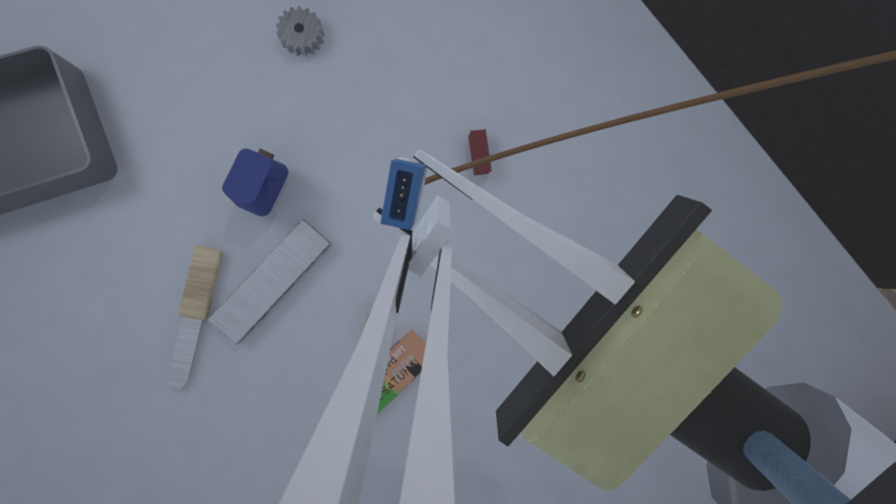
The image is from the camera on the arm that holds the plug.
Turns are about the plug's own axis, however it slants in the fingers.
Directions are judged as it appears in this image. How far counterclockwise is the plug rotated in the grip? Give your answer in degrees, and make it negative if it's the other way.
-28
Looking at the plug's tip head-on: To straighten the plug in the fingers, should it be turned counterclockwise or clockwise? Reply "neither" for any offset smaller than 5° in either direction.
clockwise
